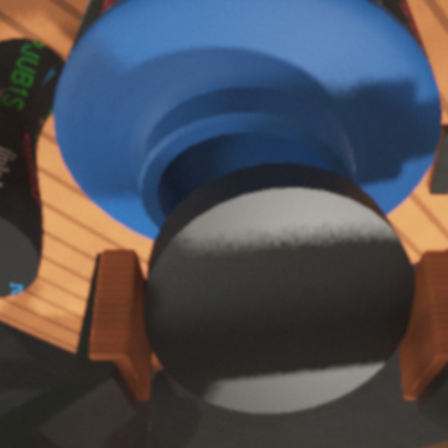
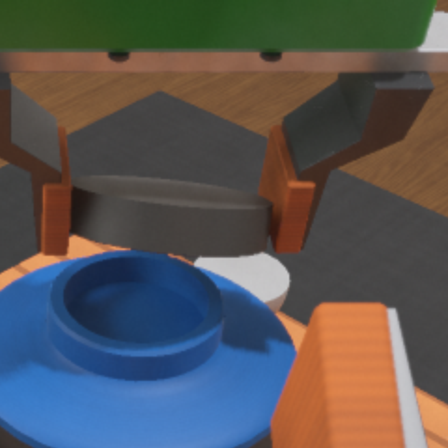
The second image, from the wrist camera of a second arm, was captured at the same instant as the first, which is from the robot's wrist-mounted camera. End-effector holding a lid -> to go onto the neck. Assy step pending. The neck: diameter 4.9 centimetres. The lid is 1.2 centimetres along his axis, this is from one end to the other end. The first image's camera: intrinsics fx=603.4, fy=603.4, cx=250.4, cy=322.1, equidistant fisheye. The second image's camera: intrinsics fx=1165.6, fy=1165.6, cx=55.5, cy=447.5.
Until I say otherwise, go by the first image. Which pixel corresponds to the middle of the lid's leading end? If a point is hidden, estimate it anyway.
[275, 281]
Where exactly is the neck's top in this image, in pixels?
[247, 199]
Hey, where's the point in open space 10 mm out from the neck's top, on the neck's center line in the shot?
[247, 234]
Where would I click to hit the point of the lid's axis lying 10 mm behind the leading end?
[281, 310]
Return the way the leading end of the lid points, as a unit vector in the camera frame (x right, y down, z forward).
[-0.09, -0.60, 0.79]
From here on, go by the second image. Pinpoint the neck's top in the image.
[136, 297]
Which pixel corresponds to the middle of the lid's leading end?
[164, 236]
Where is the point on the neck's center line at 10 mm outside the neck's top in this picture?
[138, 267]
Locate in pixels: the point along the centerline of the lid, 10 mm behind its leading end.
[169, 198]
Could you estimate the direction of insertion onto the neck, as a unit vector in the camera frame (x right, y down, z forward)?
[-0.02, 0.73, 0.68]
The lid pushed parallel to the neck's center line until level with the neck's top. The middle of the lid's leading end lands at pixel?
[157, 301]
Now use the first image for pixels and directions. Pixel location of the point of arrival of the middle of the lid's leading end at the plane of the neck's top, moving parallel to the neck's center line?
[273, 204]
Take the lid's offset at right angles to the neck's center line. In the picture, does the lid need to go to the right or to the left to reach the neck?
It needs to go to the left.
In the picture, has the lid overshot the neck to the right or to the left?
It has overshot to the right.
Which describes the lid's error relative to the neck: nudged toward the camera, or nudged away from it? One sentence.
It's nudged away from the camera.
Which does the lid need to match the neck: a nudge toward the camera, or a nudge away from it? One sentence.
It needs a nudge toward the camera.
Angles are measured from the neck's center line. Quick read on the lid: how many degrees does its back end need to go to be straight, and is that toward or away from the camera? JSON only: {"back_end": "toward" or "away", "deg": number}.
{"back_end": "away", "deg": 23}
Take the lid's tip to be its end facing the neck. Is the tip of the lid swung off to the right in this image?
No.
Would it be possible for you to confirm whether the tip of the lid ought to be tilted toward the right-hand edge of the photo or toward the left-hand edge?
It ought to be tilted toward the right-hand edge.
